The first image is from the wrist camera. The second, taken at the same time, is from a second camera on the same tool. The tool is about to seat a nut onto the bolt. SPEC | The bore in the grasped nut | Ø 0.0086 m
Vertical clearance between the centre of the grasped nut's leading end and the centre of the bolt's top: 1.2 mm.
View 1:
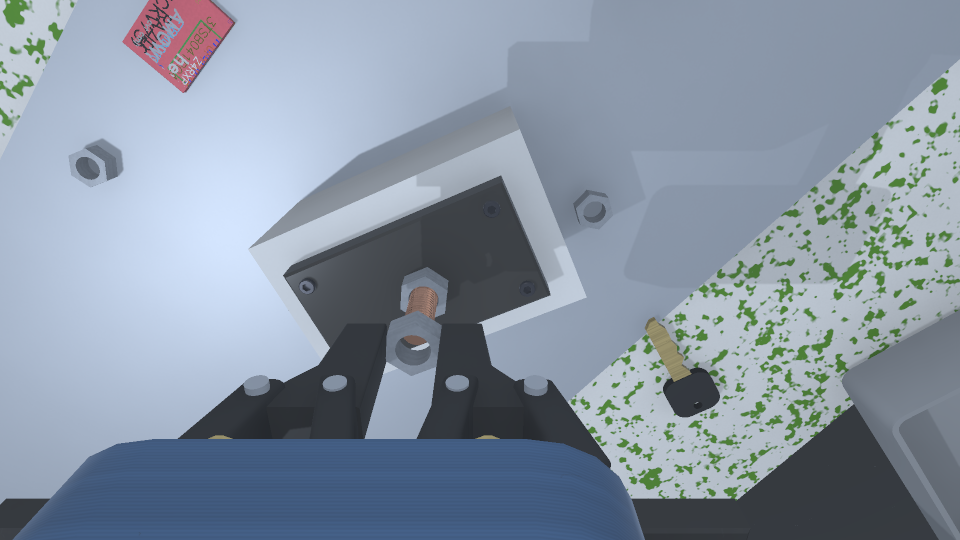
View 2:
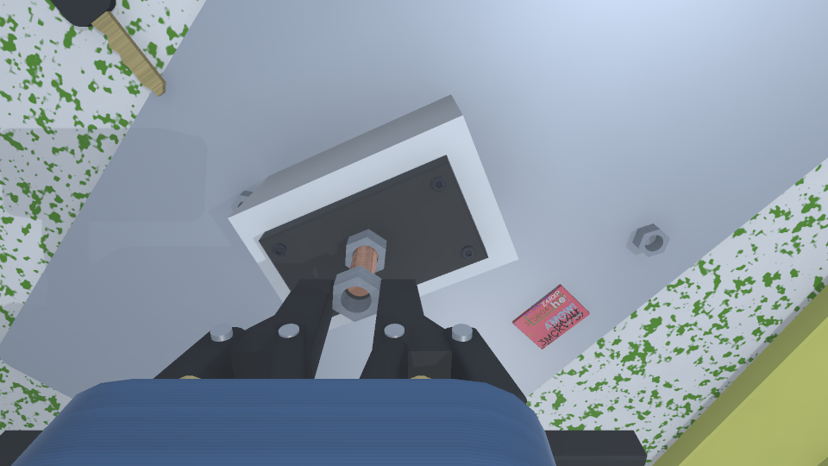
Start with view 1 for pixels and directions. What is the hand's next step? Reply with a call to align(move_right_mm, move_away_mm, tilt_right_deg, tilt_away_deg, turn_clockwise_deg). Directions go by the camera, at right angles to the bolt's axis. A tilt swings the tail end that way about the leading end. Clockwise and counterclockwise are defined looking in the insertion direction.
align(-0.1, -0.2, 0, 0, 0)
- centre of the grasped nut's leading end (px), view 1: (416, 335)
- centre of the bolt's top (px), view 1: (416, 332)
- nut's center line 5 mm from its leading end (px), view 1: (413, 346)
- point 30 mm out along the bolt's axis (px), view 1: (400, 409)
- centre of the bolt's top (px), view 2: (359, 285)
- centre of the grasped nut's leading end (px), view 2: (358, 287)
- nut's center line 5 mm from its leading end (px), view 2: (356, 296)
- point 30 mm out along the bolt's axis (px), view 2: (345, 351)
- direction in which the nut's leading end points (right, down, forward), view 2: [0.00, -0.41, 0.91]
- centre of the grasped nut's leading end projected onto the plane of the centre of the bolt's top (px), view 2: (359, 284)
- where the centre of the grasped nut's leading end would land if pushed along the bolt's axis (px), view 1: (416, 333)
